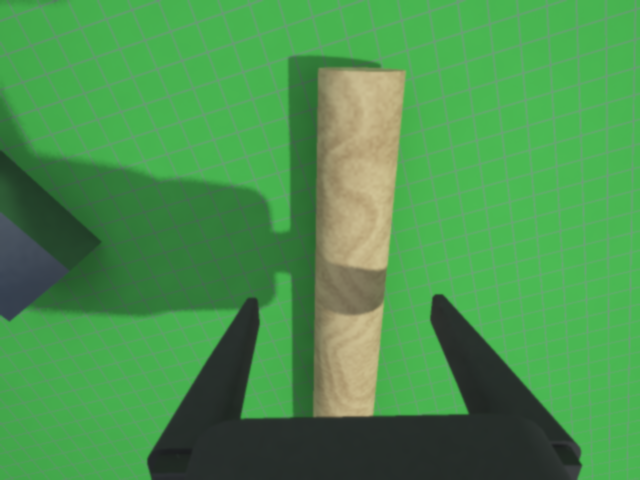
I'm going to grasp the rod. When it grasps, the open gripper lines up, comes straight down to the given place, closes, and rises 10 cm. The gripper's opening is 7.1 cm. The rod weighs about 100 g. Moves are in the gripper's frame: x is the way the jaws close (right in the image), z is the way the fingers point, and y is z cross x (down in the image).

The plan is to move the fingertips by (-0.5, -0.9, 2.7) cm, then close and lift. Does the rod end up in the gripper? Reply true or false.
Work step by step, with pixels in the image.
Open fingertips: (254, 261) and (408, 258)
Their height above the table: 0.8 cm
Way in: clear.
The fingers overlap it by 2.3 cm from their tips.
Width at the pads: 3.1 cm
Once gripped, the pads press on it head-on.
Weight: about 100 g
Center of mass: (348, 314), 2.5 cm horizontally from the middle of where it's gripped
The pads can hold that.
Answer: true

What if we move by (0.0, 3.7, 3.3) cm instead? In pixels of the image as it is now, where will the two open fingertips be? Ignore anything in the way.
(272, 333) and (408, 331)

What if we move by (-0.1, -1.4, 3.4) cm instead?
(262, 244) and (413, 242)

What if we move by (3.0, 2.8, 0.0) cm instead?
(332, 363) and (493, 360)

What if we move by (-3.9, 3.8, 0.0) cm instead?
(179, 384) and (337, 381)

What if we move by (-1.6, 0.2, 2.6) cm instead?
(231, 283) and (382, 280)

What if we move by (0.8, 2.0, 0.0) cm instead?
(281, 348) and (445, 345)
